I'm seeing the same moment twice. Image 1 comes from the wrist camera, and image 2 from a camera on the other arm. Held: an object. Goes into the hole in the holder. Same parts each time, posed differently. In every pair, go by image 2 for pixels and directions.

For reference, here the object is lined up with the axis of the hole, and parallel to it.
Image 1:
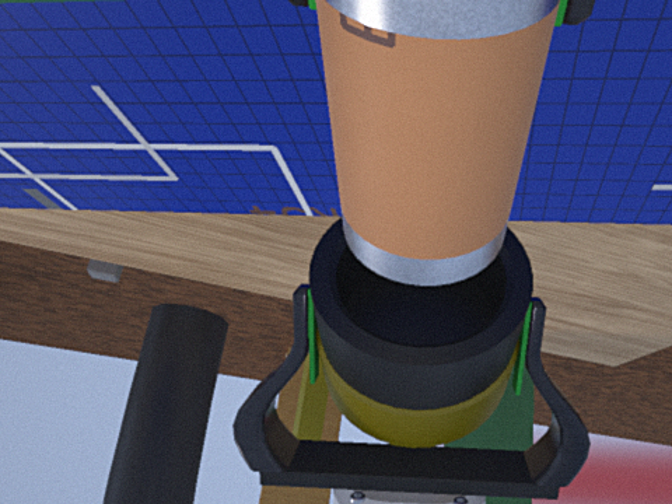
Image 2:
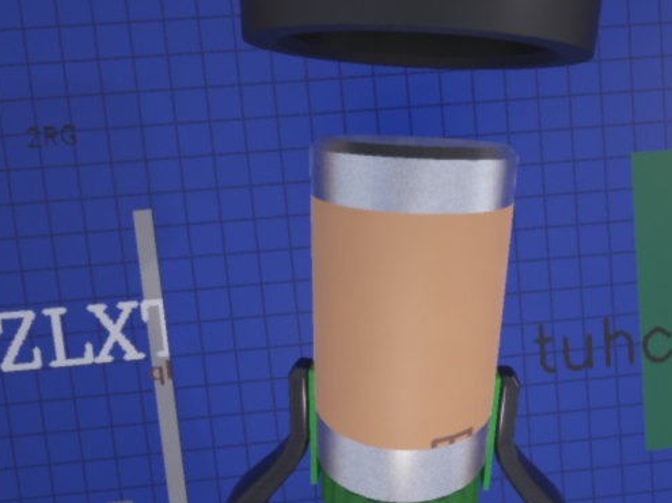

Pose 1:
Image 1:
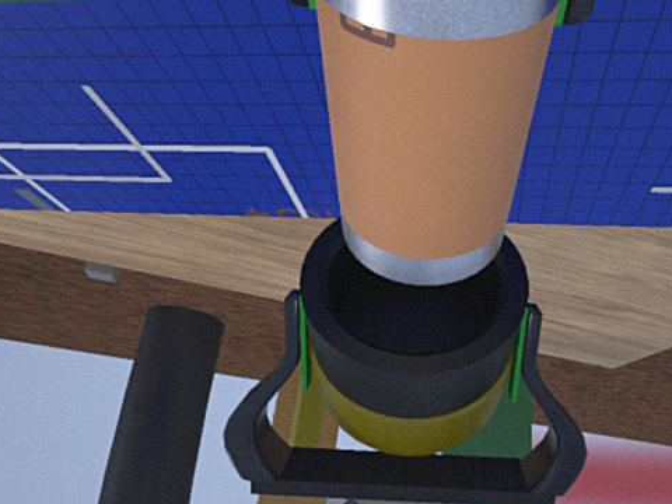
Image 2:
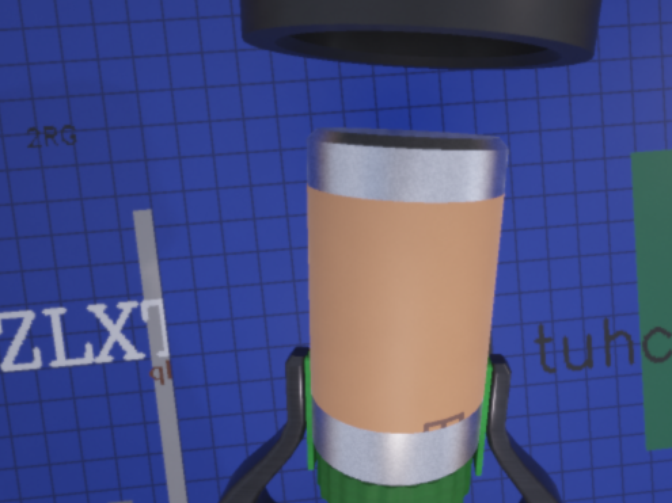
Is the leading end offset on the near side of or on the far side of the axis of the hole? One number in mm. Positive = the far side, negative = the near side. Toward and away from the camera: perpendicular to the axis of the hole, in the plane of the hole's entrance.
3.7

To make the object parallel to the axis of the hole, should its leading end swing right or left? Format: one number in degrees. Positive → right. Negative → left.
0

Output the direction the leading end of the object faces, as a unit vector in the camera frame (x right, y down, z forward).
[0.05, -0.95, -0.31]
